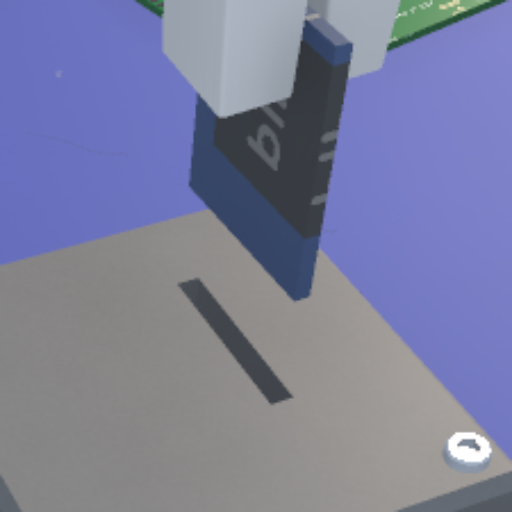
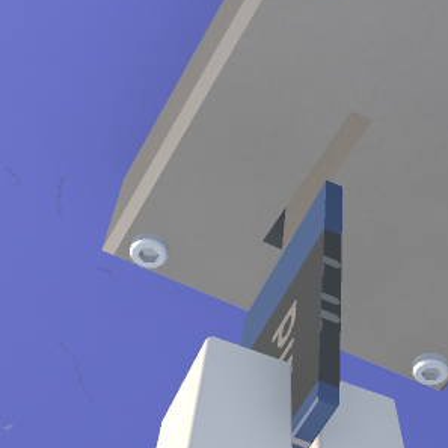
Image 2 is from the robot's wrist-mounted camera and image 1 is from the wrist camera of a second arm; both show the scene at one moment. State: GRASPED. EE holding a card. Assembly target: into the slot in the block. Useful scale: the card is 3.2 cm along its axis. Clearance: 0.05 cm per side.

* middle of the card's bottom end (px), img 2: (291, 254)
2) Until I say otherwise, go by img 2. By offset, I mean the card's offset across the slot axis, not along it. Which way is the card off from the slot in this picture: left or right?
left
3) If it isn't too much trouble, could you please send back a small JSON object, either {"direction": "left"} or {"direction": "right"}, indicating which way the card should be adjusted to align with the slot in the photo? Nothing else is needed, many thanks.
{"direction": "right"}
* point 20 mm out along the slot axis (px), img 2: (309, 293)
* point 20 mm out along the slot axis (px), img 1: (244, 201)
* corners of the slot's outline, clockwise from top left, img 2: (352, 110), (373, 120), (282, 249), (262, 241)
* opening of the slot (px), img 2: (315, 183)
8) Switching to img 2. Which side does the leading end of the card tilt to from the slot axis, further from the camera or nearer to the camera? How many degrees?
further, 2 deg
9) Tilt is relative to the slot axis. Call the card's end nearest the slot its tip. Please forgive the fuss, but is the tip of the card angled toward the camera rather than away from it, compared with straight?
No
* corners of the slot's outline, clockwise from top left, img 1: (177, 283), (198, 277), (293, 397), (270, 404)
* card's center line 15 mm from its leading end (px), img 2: (283, 346)
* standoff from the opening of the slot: 1.29 cm
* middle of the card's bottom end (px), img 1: (247, 240)
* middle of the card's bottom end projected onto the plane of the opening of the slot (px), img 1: (239, 325)
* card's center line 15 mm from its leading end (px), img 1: (261, 131)
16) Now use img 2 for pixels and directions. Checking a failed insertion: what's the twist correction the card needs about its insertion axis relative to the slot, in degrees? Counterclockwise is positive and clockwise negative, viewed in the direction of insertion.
-3°
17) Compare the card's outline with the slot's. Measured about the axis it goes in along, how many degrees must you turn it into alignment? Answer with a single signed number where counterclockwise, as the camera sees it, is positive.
-3 degrees
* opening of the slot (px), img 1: (233, 338)
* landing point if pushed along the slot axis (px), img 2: (296, 187)
